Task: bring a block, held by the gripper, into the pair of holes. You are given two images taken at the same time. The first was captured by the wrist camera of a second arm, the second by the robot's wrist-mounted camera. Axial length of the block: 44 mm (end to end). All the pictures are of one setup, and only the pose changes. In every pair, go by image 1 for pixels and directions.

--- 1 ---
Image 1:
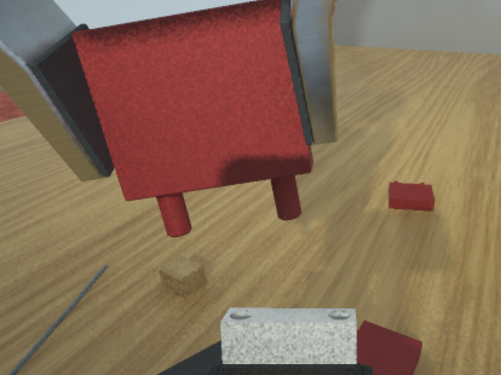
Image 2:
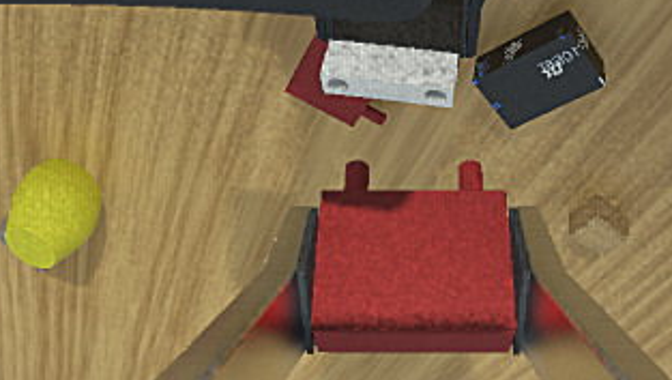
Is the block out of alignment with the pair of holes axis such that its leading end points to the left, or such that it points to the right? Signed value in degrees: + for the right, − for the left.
+10
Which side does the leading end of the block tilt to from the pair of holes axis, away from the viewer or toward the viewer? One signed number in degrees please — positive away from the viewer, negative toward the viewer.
+6
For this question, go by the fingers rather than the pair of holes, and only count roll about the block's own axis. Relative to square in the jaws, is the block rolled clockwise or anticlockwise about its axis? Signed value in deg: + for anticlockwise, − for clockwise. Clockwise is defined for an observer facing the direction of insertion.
0
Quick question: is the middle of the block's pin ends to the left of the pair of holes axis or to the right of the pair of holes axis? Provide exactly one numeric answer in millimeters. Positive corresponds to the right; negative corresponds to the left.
-12.9
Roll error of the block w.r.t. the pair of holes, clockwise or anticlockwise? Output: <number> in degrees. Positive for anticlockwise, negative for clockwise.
0

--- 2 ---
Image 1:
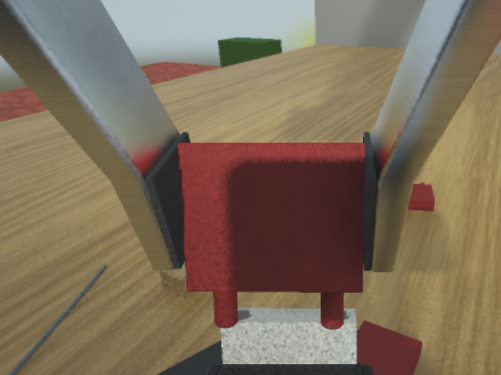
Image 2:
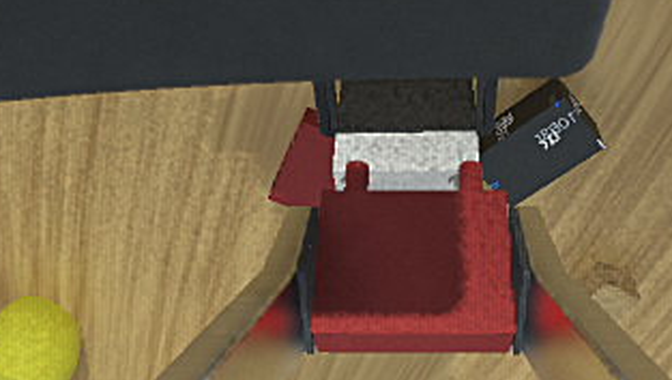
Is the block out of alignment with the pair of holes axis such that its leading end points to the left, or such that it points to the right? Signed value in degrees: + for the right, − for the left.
0
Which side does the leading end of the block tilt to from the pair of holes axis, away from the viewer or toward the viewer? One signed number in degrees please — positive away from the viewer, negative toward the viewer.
0
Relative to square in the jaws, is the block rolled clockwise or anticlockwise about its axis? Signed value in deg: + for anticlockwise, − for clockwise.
0
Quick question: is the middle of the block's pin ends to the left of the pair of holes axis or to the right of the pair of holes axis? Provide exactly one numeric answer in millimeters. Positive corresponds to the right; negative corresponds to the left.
-2.9
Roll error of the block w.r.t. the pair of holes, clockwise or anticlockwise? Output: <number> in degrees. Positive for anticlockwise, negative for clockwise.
-1
